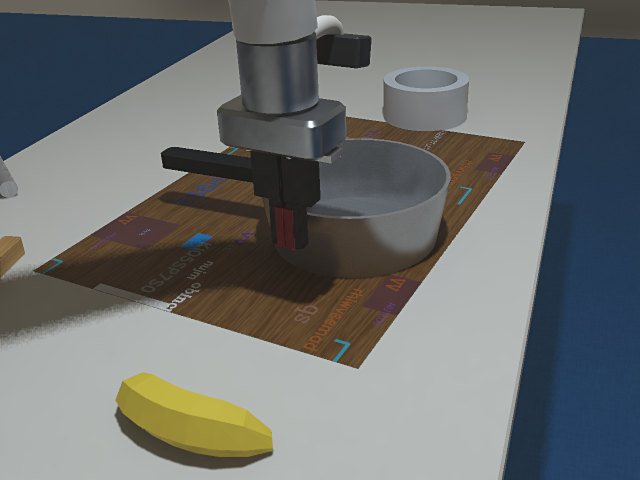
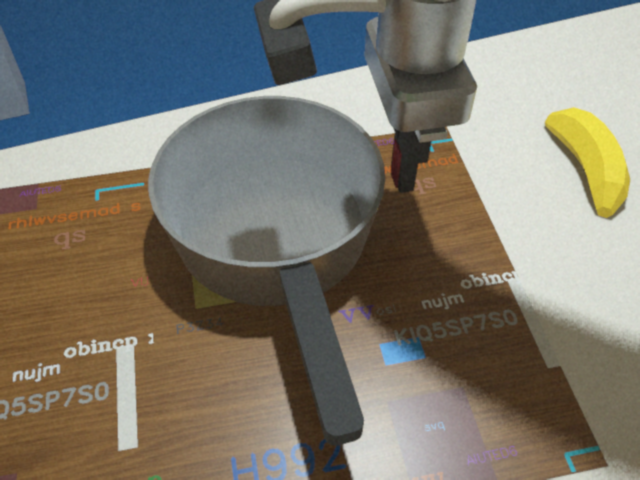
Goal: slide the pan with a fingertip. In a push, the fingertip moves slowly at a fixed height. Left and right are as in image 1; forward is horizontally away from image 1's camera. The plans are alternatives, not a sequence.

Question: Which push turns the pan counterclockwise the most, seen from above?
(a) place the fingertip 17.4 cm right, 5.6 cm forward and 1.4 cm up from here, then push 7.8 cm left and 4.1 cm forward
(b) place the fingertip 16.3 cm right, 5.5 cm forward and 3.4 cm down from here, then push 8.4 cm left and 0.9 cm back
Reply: (a)

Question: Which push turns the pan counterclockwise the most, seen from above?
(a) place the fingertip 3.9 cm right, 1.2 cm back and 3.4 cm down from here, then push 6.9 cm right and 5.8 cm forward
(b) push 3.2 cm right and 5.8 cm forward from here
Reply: (a)

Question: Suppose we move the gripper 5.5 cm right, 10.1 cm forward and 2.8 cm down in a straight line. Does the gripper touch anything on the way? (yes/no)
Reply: yes

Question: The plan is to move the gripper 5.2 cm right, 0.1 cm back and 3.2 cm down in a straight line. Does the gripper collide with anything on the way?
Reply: Yes.

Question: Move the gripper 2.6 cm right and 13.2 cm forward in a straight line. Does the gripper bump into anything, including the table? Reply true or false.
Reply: true
